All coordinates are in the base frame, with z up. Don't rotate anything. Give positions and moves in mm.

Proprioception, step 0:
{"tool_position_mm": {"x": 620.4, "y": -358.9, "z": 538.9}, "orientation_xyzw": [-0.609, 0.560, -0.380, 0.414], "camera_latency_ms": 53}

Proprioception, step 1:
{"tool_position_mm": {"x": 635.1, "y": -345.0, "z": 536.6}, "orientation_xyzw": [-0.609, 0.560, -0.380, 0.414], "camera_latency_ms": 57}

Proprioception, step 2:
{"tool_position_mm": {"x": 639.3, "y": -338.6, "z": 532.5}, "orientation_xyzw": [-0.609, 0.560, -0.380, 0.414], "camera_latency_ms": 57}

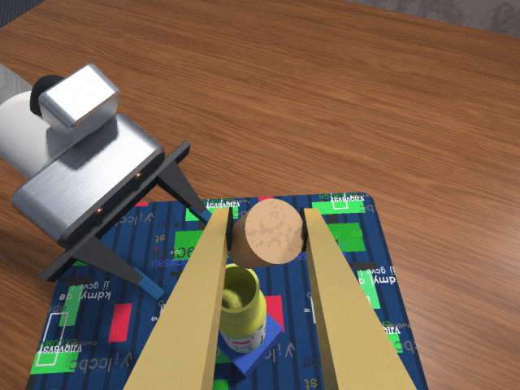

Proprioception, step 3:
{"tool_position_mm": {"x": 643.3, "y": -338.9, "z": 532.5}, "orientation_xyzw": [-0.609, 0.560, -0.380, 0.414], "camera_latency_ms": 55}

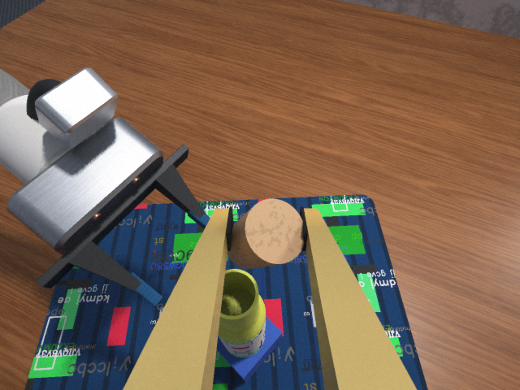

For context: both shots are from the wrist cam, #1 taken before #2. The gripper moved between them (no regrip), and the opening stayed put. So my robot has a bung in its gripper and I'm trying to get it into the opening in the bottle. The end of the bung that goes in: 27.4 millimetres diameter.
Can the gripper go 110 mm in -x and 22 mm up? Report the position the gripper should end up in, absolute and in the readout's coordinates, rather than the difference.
{"x": 533.3, "y": -338.9, "z": 554.5}
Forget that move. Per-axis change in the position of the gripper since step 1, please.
{"x": 8.2, "y": 6.1, "z": -4.1}
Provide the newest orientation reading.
[-0.609, 0.560, -0.380, 0.414]
